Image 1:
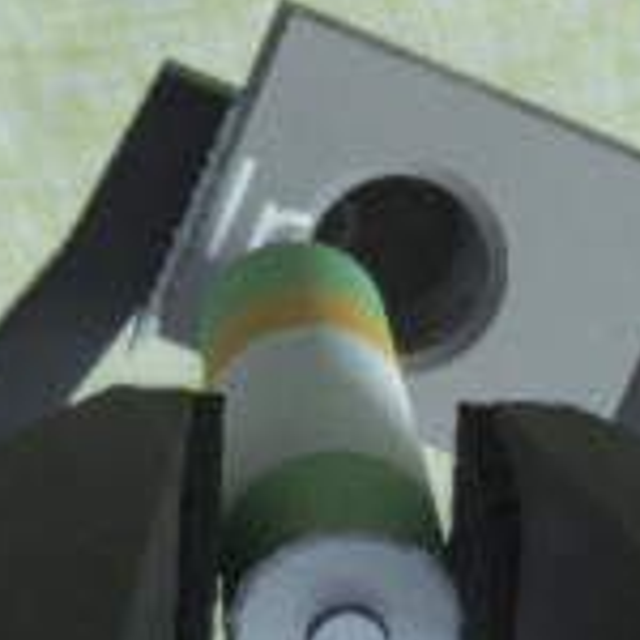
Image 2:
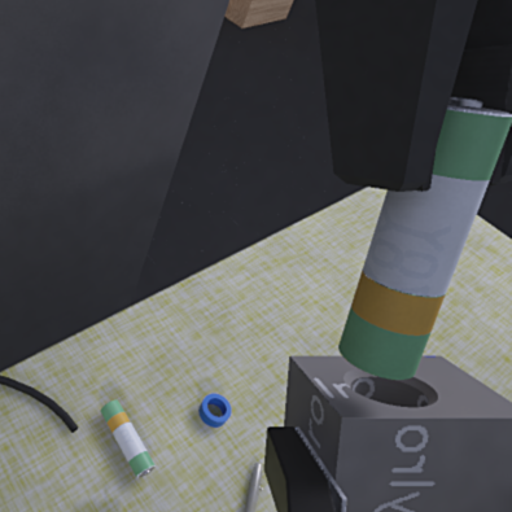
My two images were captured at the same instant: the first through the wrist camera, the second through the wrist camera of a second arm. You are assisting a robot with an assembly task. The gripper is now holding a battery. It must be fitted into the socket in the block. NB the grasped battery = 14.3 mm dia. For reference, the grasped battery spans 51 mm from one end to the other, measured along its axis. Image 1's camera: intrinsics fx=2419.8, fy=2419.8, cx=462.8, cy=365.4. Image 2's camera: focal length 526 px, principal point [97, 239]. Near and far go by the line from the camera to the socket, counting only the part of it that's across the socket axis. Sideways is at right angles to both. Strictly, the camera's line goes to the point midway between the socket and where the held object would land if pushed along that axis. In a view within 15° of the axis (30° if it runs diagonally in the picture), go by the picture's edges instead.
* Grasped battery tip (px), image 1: [291, 325]
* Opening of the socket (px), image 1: [399, 268]
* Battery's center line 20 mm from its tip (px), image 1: [310, 429]
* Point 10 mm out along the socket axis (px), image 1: [408, 289]
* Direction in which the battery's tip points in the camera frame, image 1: [-0.13, -0.38, 0.92]
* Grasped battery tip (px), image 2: [375, 359]
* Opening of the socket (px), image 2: [389, 386]
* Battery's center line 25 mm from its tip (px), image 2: [415, 244]
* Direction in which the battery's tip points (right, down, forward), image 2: [-0.10, 0.93, 0.36]
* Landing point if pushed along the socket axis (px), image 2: [370, 400]
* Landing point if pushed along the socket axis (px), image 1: [288, 304]
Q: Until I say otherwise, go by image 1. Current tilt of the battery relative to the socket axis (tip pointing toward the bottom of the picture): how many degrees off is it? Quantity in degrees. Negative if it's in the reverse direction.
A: -11
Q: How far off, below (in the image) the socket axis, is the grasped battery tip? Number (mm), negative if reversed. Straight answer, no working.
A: 2.8
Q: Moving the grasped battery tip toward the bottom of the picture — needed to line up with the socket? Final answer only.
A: No
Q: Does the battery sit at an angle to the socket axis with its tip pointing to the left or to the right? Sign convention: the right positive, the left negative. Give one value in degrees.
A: -2
